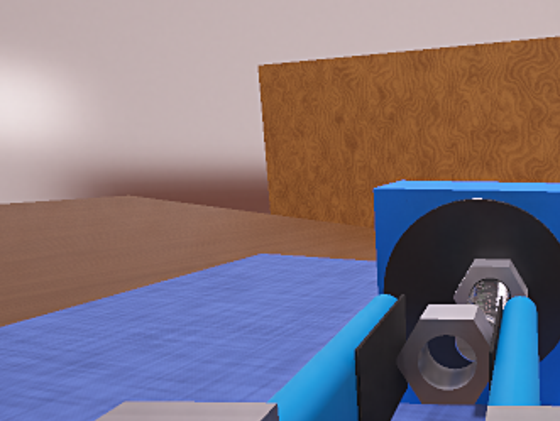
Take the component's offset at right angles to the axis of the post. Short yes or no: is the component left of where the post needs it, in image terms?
Yes
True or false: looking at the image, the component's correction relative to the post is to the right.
True
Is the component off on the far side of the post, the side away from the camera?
Yes
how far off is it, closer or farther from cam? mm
farther, 2 mm
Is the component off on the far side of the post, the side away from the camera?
Yes
